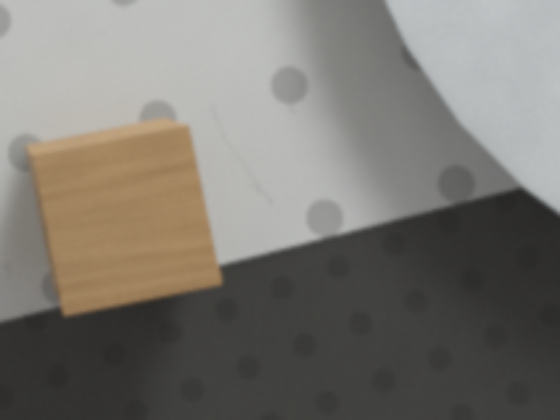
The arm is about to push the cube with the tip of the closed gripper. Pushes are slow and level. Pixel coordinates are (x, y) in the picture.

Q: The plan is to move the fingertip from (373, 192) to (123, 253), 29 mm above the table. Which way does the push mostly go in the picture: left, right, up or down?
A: left

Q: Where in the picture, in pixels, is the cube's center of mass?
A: (117, 210)

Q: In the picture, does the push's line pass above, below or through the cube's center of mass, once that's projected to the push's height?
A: Below it

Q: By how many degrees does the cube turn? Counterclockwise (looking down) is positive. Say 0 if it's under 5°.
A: -25
